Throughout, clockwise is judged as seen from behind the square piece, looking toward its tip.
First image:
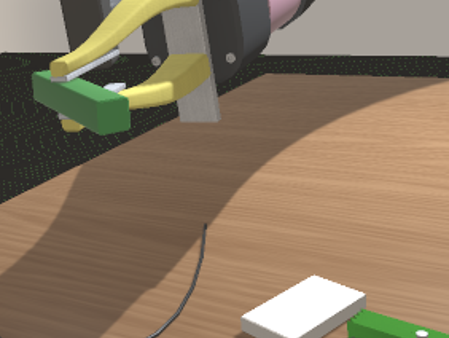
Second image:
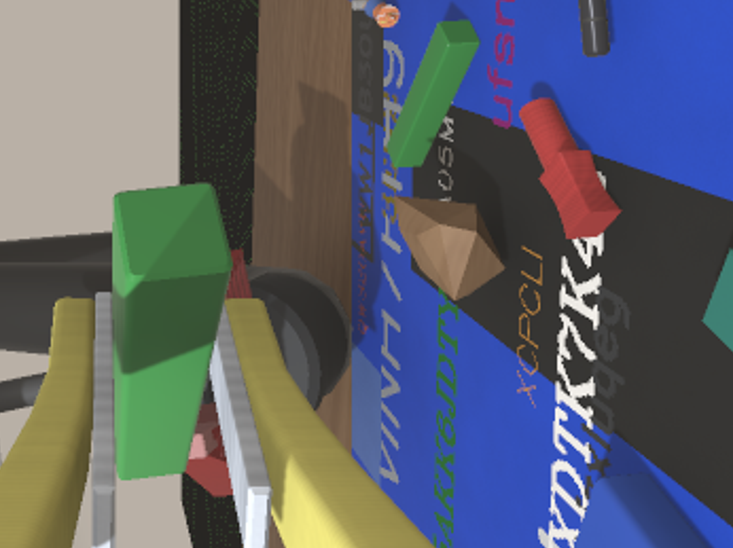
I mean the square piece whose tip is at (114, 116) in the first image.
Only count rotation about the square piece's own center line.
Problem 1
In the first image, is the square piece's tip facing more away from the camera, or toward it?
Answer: toward
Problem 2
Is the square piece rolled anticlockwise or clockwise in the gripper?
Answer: anticlockwise
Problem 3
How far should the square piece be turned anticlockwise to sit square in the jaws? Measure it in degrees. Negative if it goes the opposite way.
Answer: -7
